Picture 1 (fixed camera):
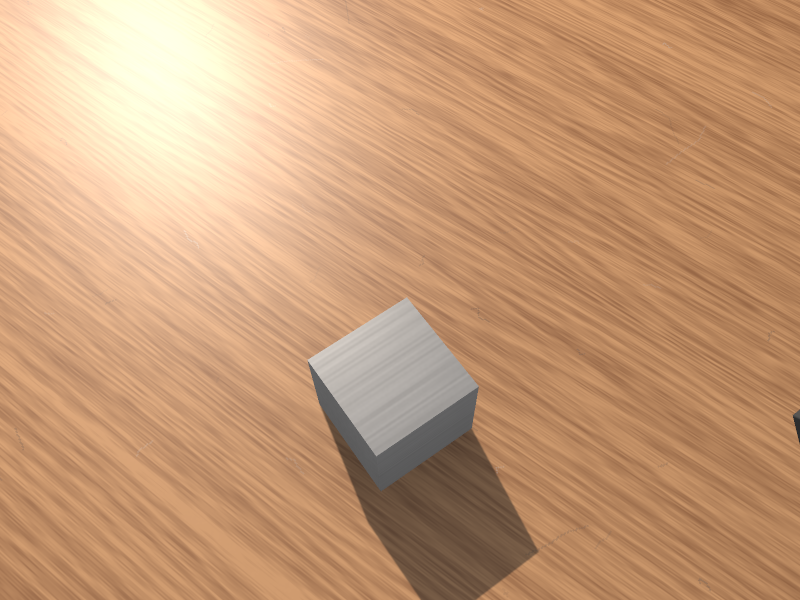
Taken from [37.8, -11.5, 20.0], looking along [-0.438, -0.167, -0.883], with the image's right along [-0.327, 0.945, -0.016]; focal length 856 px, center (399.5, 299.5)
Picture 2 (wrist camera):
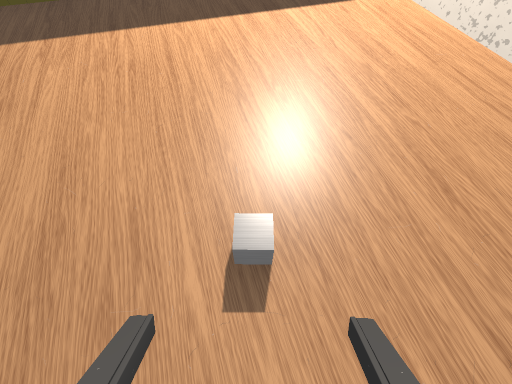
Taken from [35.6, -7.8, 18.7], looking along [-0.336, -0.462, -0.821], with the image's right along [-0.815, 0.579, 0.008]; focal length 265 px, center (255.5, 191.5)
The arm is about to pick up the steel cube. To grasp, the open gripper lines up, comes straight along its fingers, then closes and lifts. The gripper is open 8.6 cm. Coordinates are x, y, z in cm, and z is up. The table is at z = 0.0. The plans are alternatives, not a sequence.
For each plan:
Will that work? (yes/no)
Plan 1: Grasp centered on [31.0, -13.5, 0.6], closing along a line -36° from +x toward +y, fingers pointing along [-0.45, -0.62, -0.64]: yes
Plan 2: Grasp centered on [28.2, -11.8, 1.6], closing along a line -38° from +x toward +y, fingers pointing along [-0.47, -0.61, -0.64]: no
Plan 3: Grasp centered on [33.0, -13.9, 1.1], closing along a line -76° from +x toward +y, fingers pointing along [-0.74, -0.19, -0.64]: no
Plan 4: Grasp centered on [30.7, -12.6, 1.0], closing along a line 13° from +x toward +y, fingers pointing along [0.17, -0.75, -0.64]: no
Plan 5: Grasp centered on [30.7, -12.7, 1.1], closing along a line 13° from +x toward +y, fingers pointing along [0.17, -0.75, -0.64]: no
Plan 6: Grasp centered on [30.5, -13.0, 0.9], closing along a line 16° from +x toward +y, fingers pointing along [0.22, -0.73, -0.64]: no
